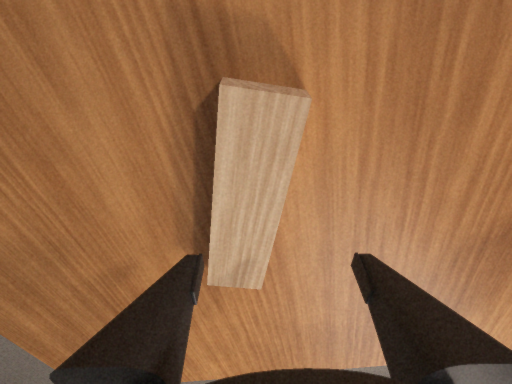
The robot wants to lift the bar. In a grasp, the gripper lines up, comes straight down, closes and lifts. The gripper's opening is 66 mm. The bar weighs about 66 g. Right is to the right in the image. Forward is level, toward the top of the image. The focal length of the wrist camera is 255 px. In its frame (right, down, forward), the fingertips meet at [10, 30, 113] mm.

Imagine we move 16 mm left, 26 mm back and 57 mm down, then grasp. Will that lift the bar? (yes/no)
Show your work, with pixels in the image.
Open fingertips: [198, 218] and [294, 218]
Their height above the table: 8 mm
Way in: clear.
The fingers overlap it by 8 mm from their tips.
Width at the pads: 44 mm
Once gripped, the pads press on it about 10° from head-on.
Weight: about 66 g
Center of mass: [246, 207], 10 mm horizontally from the middle of where it's gripped
The pads can hold that.
Answer: yes

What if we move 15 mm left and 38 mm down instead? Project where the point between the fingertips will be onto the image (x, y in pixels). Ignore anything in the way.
[246, 206]
